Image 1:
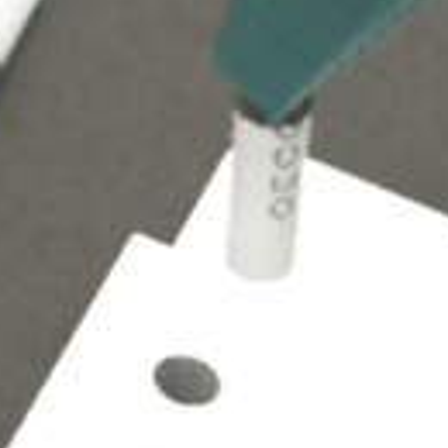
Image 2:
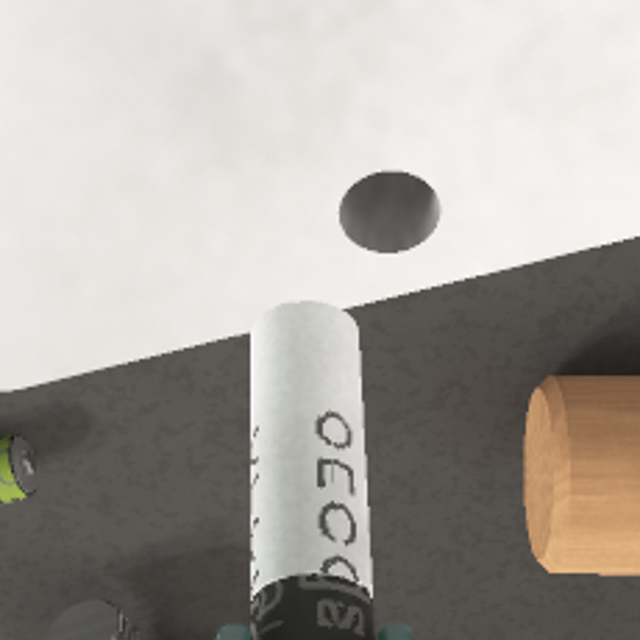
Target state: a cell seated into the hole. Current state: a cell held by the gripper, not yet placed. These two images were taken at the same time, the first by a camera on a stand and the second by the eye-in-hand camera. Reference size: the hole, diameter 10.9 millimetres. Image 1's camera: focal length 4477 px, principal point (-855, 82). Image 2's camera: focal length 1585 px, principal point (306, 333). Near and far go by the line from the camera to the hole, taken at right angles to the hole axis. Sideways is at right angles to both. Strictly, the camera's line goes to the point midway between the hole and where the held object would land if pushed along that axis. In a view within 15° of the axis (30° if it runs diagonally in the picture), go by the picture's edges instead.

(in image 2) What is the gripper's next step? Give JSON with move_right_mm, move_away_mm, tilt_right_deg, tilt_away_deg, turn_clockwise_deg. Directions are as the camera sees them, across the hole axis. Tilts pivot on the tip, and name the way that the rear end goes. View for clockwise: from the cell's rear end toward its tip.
{"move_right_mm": 9.4, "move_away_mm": 1.3, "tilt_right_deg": 0, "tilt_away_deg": -11, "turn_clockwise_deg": 0}
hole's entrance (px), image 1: (186, 380)
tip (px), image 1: (259, 263)
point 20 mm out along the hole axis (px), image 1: (216, 293)
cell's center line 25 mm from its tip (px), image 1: (270, 132)
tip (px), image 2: (304, 332)
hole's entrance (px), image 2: (389, 212)
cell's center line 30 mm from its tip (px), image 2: (311, 607)
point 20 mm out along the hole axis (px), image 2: (401, 334)
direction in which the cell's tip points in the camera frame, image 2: [-0.02, -0.78, 0.62]
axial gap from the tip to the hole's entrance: 20.2 mm
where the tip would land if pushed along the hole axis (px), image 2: (301, 208)
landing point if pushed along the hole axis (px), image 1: (229, 352)
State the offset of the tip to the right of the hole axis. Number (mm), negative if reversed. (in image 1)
4.5
